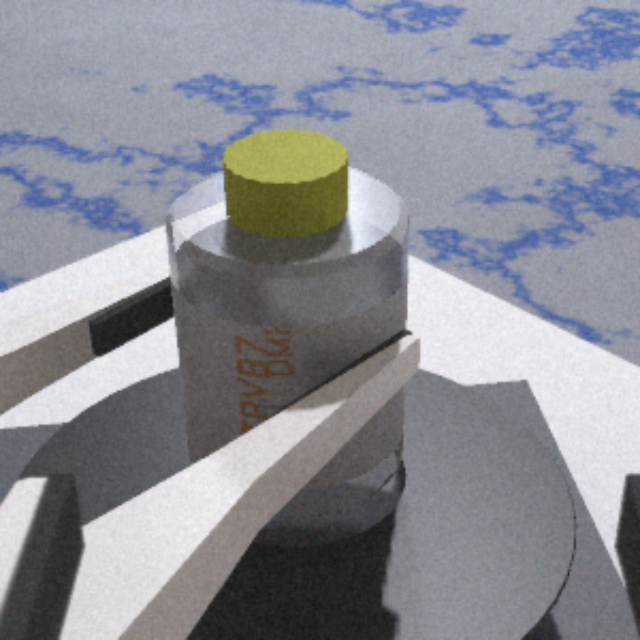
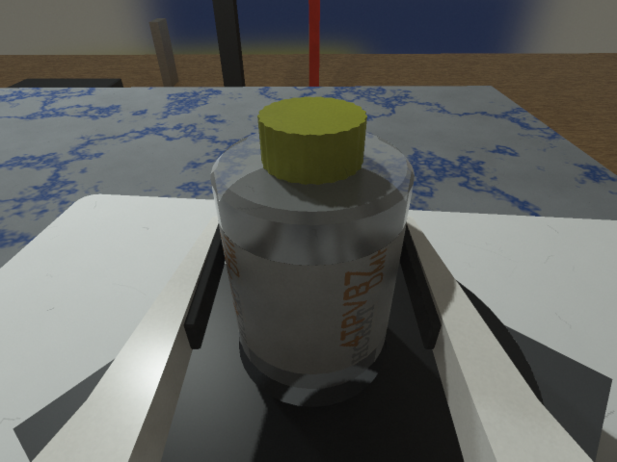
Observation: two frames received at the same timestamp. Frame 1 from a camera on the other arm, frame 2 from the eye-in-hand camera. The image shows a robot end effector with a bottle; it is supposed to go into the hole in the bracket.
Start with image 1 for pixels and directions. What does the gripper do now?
It's lined up and straight, so slide it straight in.

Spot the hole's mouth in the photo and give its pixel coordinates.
(297, 474)

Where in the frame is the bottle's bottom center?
(296, 454)

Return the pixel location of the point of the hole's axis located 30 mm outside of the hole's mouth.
(293, 373)

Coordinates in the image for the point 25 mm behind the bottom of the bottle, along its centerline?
(293, 368)

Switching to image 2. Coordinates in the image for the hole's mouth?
(312, 335)

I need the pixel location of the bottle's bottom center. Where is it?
(312, 324)

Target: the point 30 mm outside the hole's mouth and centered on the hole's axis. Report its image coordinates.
(312, 277)

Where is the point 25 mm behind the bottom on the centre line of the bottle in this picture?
(312, 273)

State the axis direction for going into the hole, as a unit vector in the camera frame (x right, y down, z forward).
[0.00, 0.81, 0.59]

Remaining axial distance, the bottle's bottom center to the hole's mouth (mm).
6 mm

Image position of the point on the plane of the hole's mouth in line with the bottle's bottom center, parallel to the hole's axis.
(312, 335)

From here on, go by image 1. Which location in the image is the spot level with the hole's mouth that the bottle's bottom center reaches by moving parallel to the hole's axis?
(297, 474)
